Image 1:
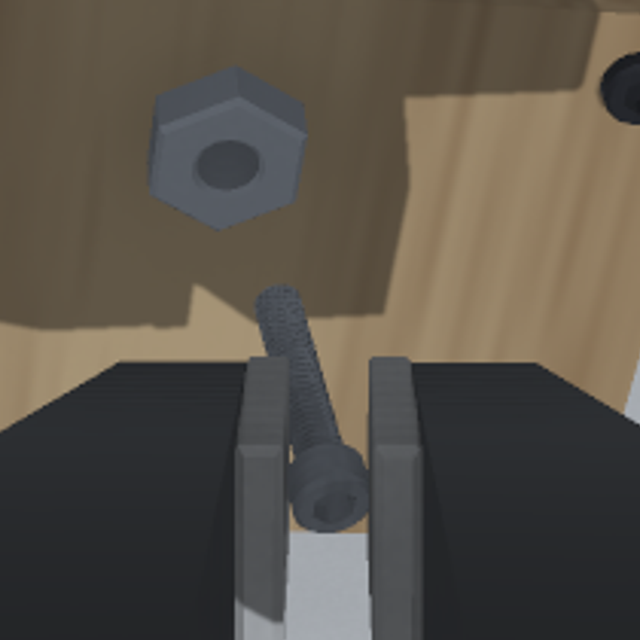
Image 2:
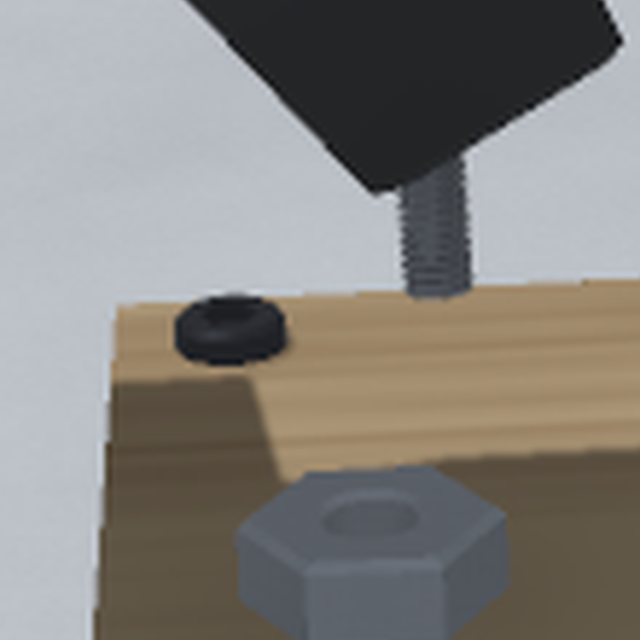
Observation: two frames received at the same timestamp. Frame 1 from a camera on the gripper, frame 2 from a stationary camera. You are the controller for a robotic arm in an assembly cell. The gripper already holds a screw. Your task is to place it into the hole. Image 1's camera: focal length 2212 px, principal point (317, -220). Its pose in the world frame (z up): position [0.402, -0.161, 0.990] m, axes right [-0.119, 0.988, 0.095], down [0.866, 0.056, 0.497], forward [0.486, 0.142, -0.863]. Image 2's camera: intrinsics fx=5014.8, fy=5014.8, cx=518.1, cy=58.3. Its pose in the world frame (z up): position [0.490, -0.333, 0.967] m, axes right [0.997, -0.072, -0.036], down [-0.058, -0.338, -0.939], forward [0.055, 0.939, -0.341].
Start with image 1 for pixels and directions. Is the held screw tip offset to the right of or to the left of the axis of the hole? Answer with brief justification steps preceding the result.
Tip at (276, 301), hole at (228, 169)
Gap along the axis ≈ 8.5 mm
Pushed straight in, it lands at (266, 210)
Its miss has a component of 33.6 px right
Scale that way ≈ 15.4 px/mm
Offset = 33.6 / 15.4 = 2.2 mm
So: right
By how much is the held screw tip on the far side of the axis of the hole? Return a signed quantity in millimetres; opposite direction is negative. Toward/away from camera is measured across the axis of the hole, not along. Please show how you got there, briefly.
Image 1: tip at (276, 301), hole at (228, 169)
Image 2: tip at (438, 290), hole at (370, 513)
Let g be the gap along the axis, d the offset away from image 1's camera, and s the offset to the right in image 1
s ≈ 2.2 mm
In image 1 it looks 8.4 mm out along the axis: 0.64 g + 0.77 d - 0.01 s = 8.4
In image 2 it looks 9.0 mm out along the axis: 0.91 g + 0.09 d + 0.41 s = 9.0
Solving: g = 8.5 mm, d = 3.9 mm
So: 3.9
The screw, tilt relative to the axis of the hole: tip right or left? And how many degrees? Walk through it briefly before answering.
Tip at (276, 301)
10 mm back along its center line: (309, 418)
If it were straight, that would be at (290, 421)
The difference has a component of 19.2 px right
At about 17.17 px/mm, that's 19.2 / 17.17 = 1.1 mm
Its back end leans asin(1.1 / 10) = 6° that way, so its tip points left
So: 6 degrees left
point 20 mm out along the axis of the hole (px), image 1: (249, 397)
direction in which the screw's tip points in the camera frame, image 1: [-0.21, -0.49, 0.85]
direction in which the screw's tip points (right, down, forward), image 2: [0.06, 0.97, 0.24]
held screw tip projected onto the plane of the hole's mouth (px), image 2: (447, 479)
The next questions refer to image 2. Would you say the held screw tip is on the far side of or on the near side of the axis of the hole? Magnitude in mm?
2.9 mm to the far side
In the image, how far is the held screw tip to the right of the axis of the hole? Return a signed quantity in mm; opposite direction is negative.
3.2
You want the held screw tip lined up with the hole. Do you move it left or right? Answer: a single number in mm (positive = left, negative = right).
3.2
